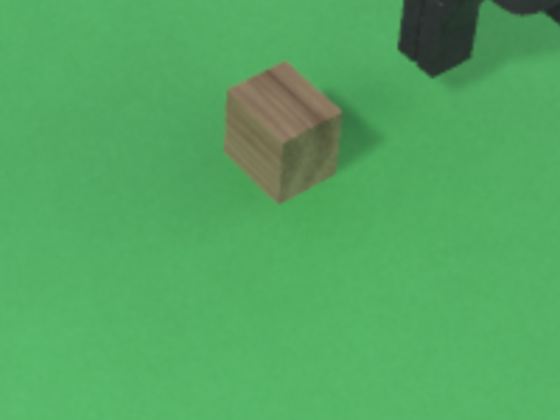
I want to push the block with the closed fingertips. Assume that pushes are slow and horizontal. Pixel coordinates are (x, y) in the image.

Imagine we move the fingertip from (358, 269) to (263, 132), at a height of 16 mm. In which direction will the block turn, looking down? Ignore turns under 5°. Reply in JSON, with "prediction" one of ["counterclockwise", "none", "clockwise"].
{"prediction": "clockwise"}

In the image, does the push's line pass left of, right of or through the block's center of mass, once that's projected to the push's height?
Left of it
